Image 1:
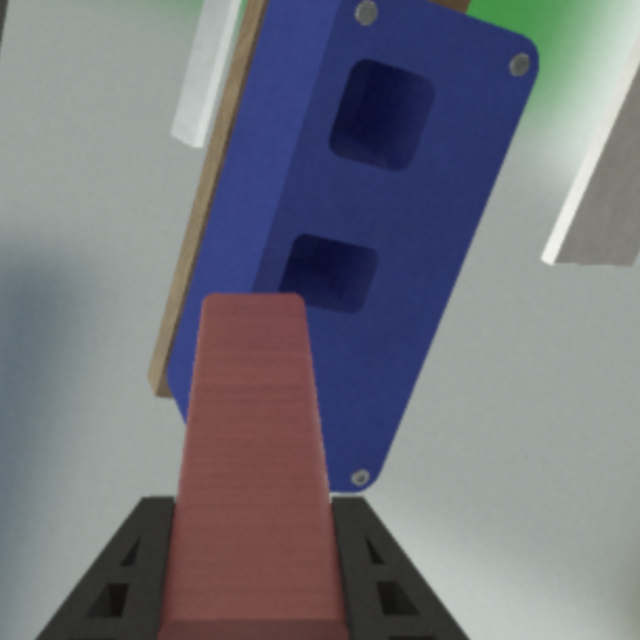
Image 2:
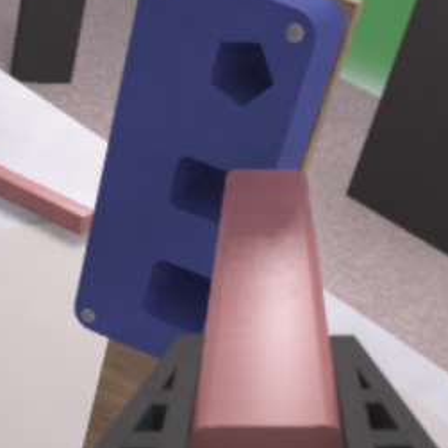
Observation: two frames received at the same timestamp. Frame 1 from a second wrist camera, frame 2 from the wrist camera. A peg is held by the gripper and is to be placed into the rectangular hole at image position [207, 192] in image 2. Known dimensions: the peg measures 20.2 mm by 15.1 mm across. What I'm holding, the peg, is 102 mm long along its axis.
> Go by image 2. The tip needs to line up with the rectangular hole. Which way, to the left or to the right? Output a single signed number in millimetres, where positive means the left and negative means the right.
21
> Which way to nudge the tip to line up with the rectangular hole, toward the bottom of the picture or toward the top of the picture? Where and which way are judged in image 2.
down
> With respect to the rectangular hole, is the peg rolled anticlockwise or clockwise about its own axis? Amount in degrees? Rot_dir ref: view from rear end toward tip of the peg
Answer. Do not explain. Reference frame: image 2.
16.5 degrees anticlockwise
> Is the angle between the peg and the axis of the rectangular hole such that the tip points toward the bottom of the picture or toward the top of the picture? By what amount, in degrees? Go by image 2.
3.9 degrees up
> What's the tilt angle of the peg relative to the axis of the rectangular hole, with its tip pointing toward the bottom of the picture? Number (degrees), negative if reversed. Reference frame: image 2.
-3.9
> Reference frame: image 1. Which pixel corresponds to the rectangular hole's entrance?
[329, 275]
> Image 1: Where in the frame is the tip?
[253, 329]
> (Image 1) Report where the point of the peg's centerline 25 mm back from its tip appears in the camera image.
[253, 381]
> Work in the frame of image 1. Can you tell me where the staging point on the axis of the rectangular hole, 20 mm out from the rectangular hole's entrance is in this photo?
[361, 312]
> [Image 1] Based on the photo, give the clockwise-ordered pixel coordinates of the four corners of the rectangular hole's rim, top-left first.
[296, 231], [382, 250], [359, 316], [274, 299]
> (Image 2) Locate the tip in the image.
[267, 198]
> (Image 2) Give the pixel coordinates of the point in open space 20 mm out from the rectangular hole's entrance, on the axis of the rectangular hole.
[181, 214]
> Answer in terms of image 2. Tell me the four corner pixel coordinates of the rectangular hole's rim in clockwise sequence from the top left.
[179, 152], [250, 180], [234, 230], [166, 204]
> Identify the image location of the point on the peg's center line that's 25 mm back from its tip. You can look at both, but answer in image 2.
[267, 239]
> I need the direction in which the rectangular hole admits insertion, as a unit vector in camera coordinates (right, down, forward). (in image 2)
[0.22, -0.39, 0.90]
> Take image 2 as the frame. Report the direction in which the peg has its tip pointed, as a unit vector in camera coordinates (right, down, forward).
[-0.05, -0.46, 0.89]
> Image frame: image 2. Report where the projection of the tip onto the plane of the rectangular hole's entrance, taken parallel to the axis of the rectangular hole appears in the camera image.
[280, 183]
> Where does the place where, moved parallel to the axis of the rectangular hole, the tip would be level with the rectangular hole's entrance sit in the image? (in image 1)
[236, 302]
